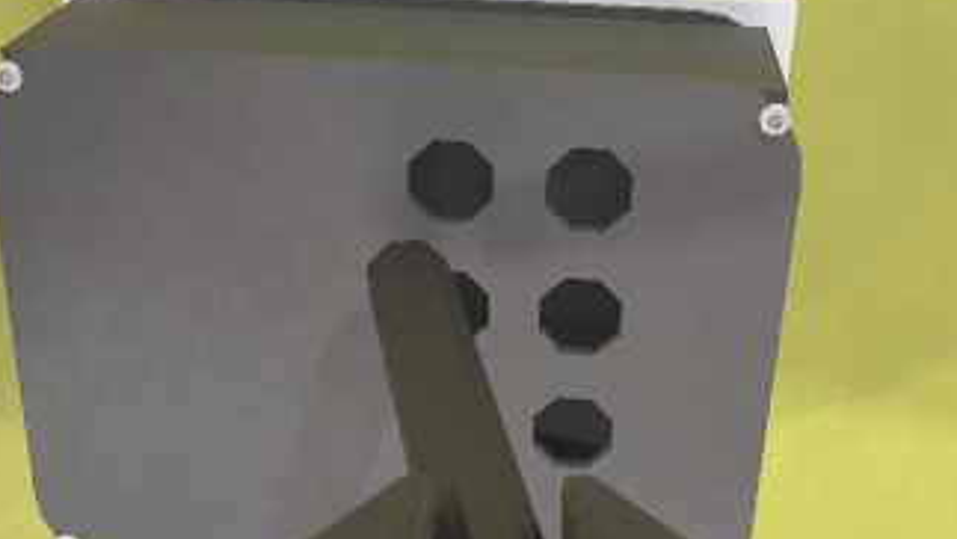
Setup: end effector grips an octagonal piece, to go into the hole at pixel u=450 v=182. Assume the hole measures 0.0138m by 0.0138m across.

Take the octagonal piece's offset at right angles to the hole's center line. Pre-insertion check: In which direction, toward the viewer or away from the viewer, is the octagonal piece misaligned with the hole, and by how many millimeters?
Away from the viewer, 12.6 mm

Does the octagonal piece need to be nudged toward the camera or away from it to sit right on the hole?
Toward it

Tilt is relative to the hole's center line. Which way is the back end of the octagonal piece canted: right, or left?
It's canted right.

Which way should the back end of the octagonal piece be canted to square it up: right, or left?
It should be canted left.

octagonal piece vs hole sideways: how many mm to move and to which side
1.9 mm, right

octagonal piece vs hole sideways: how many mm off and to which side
1.9 mm, left

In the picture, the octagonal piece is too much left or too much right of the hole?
Too much left
